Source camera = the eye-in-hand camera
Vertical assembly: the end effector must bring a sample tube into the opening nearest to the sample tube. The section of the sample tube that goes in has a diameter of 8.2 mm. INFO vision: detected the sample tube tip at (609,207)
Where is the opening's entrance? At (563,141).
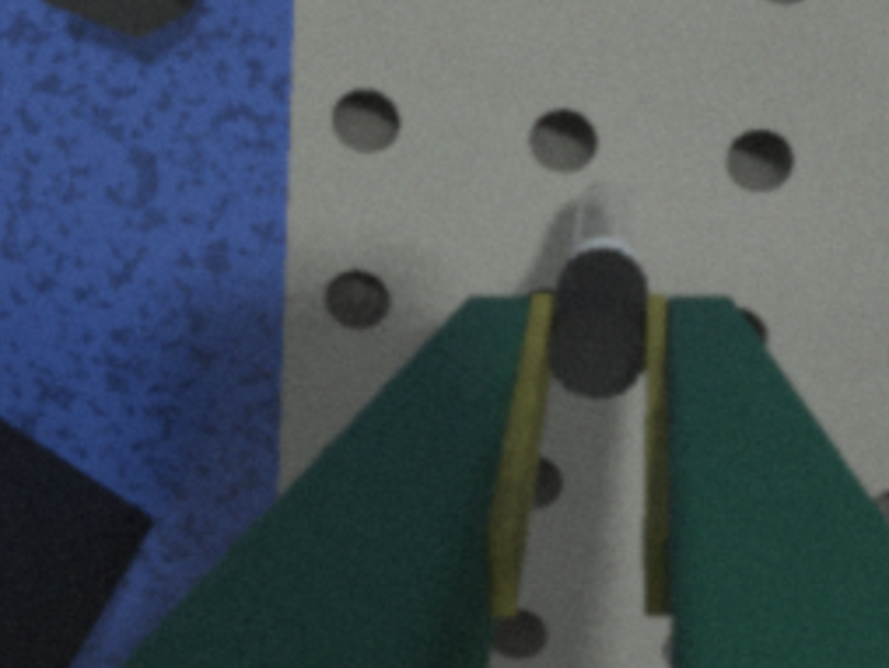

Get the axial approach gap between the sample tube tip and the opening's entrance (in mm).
17.3
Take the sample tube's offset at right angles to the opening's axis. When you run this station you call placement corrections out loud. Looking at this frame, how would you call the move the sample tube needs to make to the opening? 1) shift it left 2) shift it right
1
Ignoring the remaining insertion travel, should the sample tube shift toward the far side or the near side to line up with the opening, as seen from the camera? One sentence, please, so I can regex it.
It should shift toward the near side.
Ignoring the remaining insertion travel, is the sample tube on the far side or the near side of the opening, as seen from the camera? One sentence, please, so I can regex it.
It is on the far side.
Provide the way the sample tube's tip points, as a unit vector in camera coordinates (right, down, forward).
[0.01, -0.28, 0.96]
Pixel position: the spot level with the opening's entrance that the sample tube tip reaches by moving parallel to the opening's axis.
(614,158)
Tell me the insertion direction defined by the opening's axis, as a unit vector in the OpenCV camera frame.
[0.01, -0.28, 0.96]
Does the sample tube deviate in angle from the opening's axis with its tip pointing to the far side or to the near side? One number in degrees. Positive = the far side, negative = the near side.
0
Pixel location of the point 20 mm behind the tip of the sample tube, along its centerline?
(603,276)
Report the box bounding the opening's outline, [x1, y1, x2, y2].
[529, 108, 597, 173]
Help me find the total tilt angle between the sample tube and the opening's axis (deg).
0
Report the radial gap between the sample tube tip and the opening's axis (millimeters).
7.5
